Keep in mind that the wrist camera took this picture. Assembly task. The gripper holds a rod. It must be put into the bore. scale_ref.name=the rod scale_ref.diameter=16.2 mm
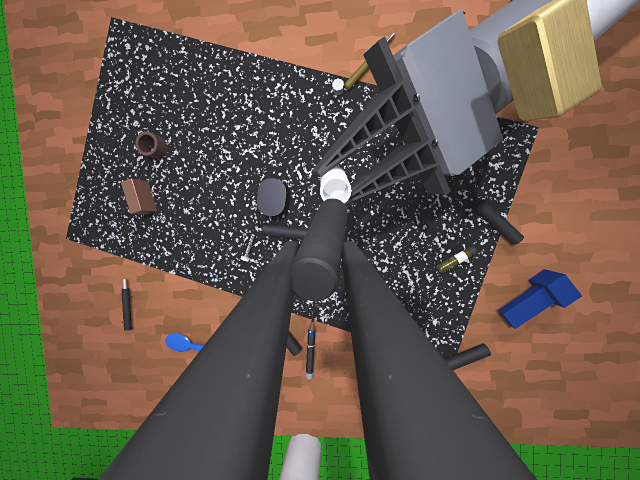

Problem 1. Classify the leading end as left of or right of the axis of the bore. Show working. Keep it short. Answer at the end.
Leading end at (333, 212), bore at (335, 191)
Gap along the axis ≈ 27.3 mm
Pushed straight in, it lands at (331, 198)
Its miss has a component of 5.4 px left
Scale that way ≈ 1.57 px/mm
Offset = 5.4 / 1.57 = 3.4 mm
So: left

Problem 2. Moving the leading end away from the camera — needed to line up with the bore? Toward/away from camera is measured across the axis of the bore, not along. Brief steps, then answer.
Leading end at (333, 212), bore at (335, 191)
Gap along the axis ≈ 27.3 mm
Pushed straight in, it lands at (331, 198)
Its miss has a component of 6.1 px away from the camera
Scale that way ≈ 1.53 px/mm
Offset = 6.1 / 1.53 = 4.0 mm
So: no

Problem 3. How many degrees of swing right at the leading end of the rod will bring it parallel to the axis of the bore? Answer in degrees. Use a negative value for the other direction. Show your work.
Leading end at (333, 212)
50 mm back along its center line: (320, 253)
If it were straight, that would be at (338, 254)
The difference has a component of 17.4 px left
At about 2.63 px/mm, that's 17.4 / 2.63 = 6.6 mm
Its back end leans asin(6.6 / 50) = 8° that way, so its leading end points right
So: -8

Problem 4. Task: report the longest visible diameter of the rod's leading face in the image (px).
26 px

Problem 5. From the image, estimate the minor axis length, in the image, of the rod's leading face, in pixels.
24 px

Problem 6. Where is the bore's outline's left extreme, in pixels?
(323, 193)
